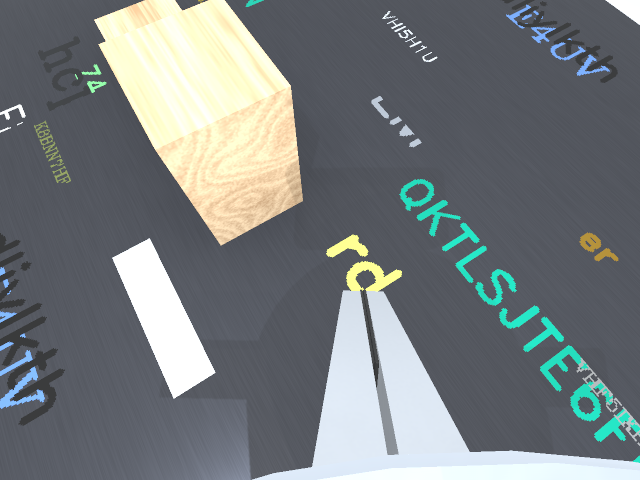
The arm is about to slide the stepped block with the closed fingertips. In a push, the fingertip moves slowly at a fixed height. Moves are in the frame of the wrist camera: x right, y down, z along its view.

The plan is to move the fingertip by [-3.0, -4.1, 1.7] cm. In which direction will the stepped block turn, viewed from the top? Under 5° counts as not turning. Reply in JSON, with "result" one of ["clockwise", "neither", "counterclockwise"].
{"result": "neither"}

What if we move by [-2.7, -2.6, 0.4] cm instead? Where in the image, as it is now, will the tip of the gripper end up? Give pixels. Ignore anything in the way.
[266, 211]

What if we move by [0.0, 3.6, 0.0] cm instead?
[361, 437]
